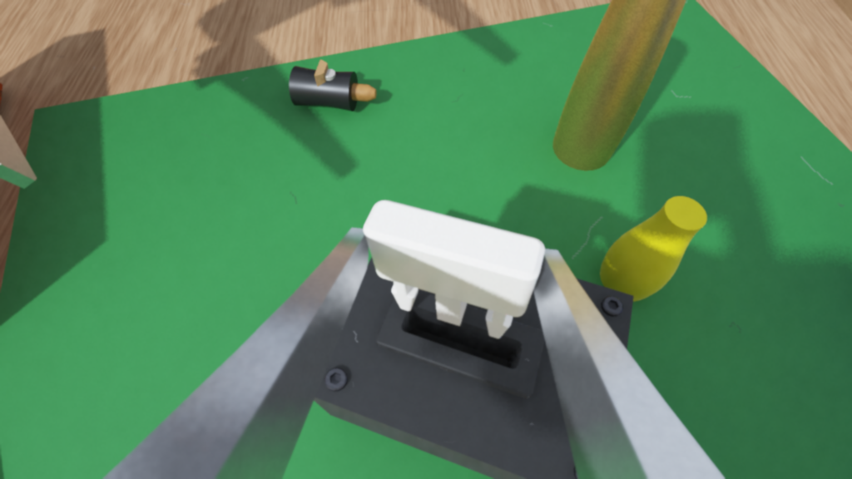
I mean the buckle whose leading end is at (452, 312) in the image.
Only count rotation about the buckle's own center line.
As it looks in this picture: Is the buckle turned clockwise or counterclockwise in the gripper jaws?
Clockwise
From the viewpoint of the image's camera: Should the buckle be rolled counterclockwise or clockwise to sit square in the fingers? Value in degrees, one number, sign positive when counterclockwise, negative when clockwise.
13
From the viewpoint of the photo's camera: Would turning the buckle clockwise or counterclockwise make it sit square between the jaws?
Counterclockwise
